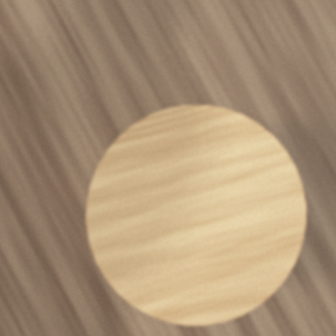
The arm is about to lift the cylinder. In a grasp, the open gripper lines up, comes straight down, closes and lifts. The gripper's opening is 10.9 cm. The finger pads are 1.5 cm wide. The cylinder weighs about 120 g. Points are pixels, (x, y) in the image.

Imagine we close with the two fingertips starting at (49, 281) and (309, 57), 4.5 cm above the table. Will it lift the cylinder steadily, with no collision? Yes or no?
Yes
